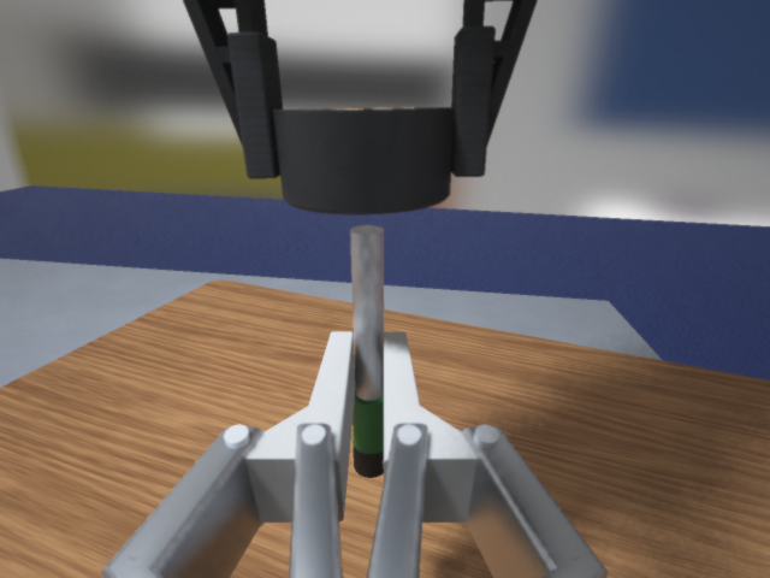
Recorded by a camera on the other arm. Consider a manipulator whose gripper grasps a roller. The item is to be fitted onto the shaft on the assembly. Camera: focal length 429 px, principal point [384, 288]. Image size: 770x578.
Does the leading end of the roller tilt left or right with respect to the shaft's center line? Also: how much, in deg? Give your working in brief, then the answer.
Leading end at [367, 195]
10 mm back along its center line: [365, 152]
If it were straight, that would be at [366, 152]
The difference has a component of 0.7 px left
At about 4.31 px/mm, that's 0.7 / 4.31 = 0.2 mm
Its tail end leans asin(0.2 / 10) = 1° that way, so its leading end points right
=> right, 1 degree
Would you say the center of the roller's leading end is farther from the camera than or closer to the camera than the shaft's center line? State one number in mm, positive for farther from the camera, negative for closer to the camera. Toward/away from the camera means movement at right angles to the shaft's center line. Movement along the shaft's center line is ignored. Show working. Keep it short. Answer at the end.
Leading end at [367, 195], shaft at [367, 229]
Gap along the axis ≈ 8.9 mm
Pushed straight on, it lands at [367, 231]
Its miss has a component of 2.0 px closer to the camera
Scale that way ≈ 1.09 px/mm
Offset = 2.0 / 1.09 = 1.8 mm
=> -1.8
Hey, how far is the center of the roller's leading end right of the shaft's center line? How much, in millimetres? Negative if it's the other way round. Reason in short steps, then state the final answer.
Leading end at [367, 195], shaft at [367, 229]
Gap along the axis ≈ 8.9 mm
Pushed straight on, it lands at [367, 231]
Its miss has a component of 0.5 px right
Scale that way ≈ 3.97 px/mm
Offset = 0.5 / 3.97 = 0.1 mm
=> 0.1
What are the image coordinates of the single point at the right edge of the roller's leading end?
[448, 194]
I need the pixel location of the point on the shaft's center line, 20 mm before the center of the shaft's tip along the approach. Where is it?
[365, 147]
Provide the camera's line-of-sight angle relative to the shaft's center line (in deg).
74 degrees
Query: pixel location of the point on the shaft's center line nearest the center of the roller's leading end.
[366, 194]
